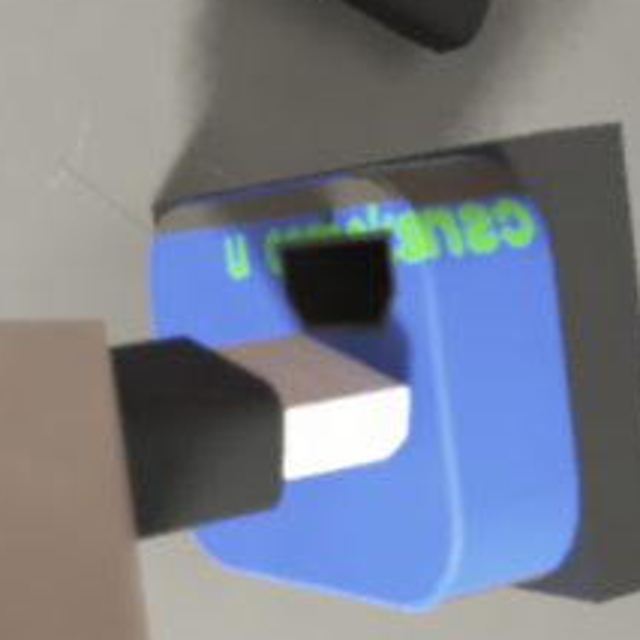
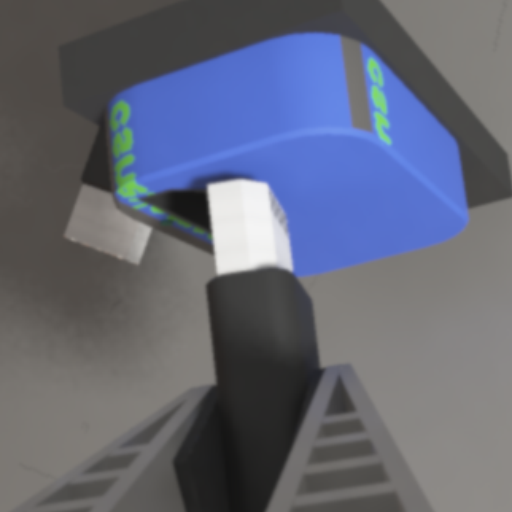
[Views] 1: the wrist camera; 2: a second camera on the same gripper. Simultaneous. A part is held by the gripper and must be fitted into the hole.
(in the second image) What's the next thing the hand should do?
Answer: Twist the part 17° anticlockwise, as seen from its back end. Move the part 7 mm to the left and 9 mm further from the camera. Then push it straight in.
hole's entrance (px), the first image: (337, 284)
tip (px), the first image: (350, 396)
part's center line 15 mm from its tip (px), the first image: (213, 422)
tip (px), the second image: (251, 203)
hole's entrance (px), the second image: (204, 210)
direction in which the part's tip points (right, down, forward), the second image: [-0.14, -0.98, 0.16]
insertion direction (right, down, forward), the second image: [-0.14, -0.98, 0.16]
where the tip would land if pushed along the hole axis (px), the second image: (248, 184)
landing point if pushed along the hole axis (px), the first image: (376, 391)
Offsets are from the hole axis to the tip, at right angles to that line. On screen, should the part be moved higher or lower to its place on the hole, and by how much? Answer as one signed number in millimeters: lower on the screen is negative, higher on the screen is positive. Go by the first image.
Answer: +11 mm
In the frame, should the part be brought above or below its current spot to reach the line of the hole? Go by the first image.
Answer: Above
